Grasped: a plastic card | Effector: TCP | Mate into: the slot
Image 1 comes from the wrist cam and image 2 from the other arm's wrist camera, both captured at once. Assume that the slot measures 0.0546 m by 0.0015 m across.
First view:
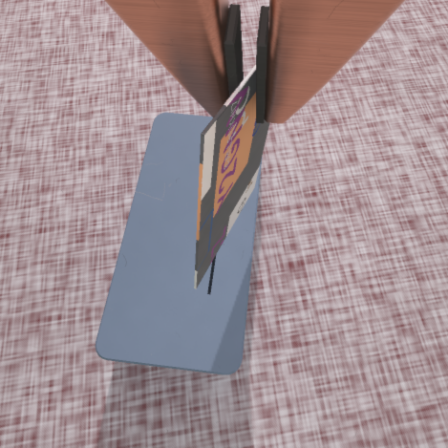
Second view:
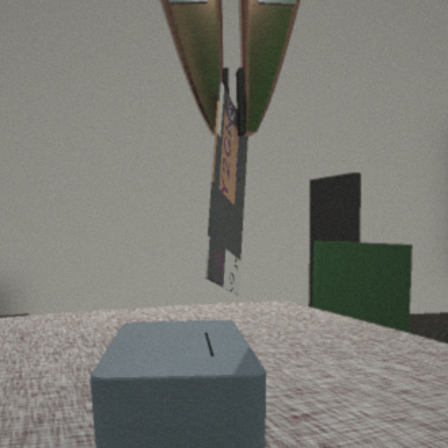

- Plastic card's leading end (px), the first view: [227, 233]
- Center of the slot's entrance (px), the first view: [217, 236]
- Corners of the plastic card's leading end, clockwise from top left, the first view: [251, 189], [253, 190], [197, 286], [195, 285]
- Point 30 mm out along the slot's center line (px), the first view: [213, 215]
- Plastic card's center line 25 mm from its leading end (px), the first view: [232, 200]
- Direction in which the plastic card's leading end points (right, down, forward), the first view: [-0.12, 0.63, 0.77]
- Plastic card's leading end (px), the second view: [223, 287]
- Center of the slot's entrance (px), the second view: [208, 343]
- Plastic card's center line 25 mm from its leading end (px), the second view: [227, 232]
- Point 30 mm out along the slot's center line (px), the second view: [208, 276]
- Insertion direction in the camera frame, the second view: [0.00, 0.97, 0.23]
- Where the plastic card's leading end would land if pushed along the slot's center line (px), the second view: [223, 345]
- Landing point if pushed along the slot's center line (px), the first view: [228, 248]
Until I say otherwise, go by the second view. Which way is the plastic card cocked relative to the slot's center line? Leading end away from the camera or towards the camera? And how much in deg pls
12° towards
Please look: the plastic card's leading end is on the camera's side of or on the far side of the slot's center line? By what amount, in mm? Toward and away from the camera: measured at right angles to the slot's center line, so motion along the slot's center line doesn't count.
5.1 mm to the camera's side
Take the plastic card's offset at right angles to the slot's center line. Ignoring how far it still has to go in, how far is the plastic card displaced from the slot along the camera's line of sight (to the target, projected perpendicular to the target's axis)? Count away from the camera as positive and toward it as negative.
-5.1 mm
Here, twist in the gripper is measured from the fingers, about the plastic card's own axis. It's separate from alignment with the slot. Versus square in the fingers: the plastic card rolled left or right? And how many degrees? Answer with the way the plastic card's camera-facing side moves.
19° left
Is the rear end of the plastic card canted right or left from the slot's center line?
Right
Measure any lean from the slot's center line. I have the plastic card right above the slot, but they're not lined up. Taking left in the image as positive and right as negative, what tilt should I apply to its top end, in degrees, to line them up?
4°
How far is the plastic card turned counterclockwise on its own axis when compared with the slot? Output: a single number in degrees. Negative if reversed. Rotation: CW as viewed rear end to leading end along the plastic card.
-20
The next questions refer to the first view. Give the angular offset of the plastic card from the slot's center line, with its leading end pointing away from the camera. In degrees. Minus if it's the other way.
-10
